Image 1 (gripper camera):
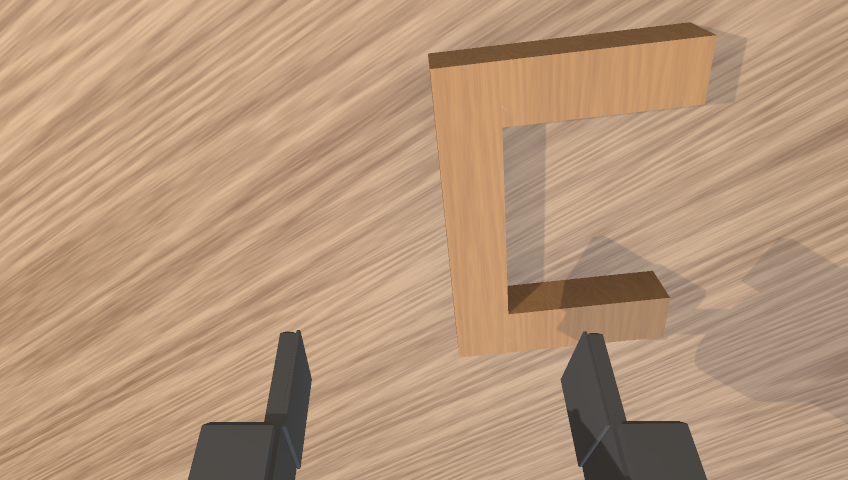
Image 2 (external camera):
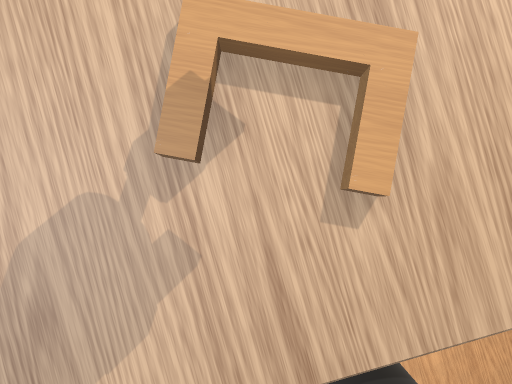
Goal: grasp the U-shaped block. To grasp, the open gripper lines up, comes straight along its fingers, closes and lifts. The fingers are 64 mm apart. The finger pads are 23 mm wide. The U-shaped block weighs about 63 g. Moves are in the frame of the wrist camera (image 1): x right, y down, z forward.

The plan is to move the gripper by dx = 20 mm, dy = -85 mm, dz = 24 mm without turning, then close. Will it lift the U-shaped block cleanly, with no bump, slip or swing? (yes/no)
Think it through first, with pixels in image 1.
Open fingertips: (396, 36) and (619, 42)
Their height above the table: 28 mm
Way in: clear.
Between the pads: nothing. They close 7 mm short of it.
Answer: no

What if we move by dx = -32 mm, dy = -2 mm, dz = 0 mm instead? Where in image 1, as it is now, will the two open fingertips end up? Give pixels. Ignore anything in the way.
(174, 347) and (441, 348)

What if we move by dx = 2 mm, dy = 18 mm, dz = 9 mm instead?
(321, 418) and (568, 417)

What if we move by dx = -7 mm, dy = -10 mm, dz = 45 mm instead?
(314, 296) and (511, 297)
